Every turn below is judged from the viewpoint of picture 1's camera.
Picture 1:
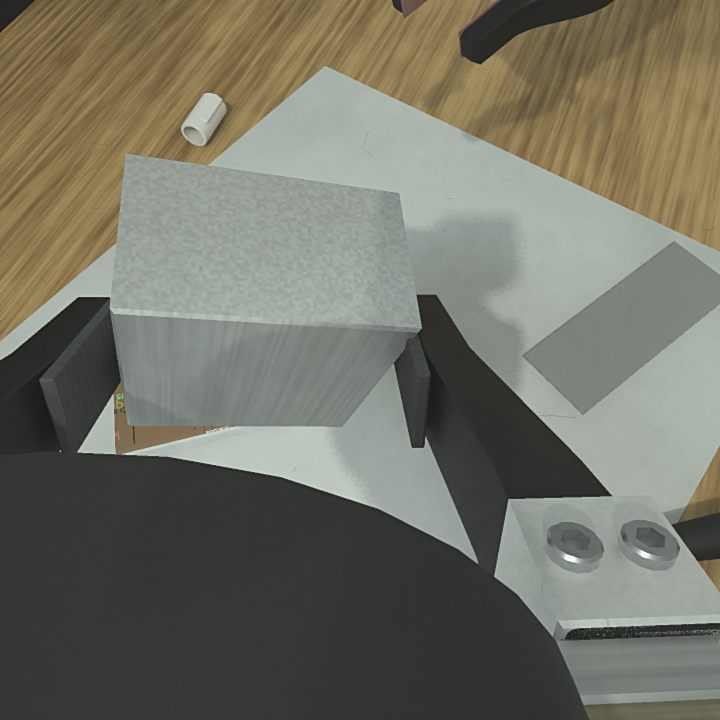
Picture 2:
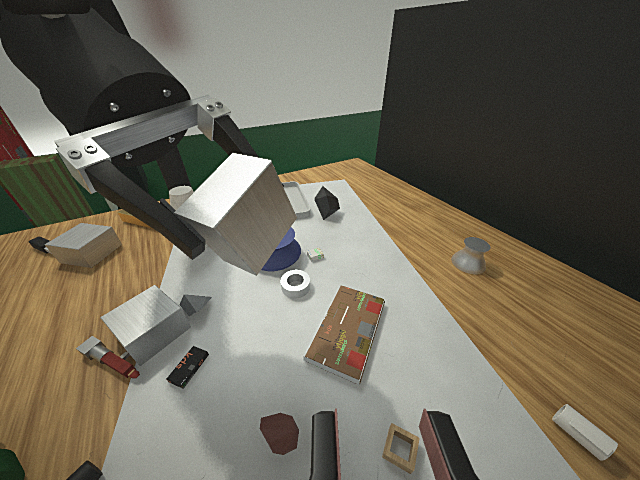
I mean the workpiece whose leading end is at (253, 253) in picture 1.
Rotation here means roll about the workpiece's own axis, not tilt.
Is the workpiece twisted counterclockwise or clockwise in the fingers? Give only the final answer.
Clockwise
